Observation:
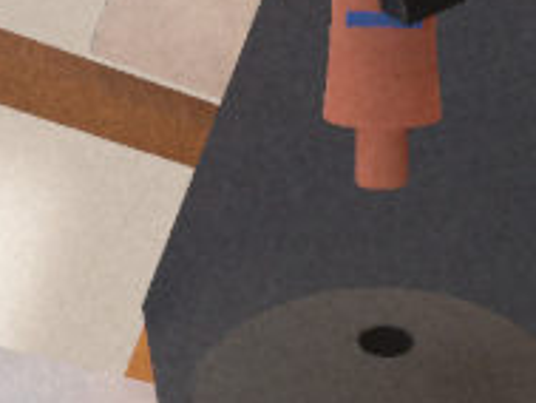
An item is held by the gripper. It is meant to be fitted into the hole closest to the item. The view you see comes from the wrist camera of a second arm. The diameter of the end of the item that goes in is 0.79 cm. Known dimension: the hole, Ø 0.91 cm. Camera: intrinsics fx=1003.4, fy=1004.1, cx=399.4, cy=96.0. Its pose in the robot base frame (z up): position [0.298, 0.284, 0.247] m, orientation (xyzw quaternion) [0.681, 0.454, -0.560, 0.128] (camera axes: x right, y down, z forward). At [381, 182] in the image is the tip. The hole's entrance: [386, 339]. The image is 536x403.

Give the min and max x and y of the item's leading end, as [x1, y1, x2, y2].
[356, 175, 407, 189]
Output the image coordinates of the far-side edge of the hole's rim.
[386, 324]
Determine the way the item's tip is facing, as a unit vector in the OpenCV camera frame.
[-0.01, 0.98, 0.19]
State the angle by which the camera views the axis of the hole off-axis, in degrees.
56.2°
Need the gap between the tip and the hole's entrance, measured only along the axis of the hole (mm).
28.8 mm
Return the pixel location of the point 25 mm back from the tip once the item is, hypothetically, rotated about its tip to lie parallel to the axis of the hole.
[386, 25]
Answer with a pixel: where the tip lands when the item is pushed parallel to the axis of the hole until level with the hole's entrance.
[377, 343]
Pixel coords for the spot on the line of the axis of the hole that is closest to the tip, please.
[391, 179]
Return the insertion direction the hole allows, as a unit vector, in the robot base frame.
[0.49, -0.77, -0.40]
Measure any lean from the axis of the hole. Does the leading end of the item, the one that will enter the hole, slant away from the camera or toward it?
toward
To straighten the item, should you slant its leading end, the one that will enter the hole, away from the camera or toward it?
away
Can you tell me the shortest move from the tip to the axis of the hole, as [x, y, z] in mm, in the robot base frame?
[-1.0, 0.2, -1.6]
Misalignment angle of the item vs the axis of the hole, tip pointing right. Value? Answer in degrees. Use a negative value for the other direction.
1.2
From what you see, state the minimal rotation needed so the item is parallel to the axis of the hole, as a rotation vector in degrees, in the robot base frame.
[-1, 4, -9]
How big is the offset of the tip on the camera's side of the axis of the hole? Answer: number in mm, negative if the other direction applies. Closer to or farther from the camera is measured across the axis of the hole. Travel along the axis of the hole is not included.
1.1
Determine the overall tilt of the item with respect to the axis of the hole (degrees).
9.4°
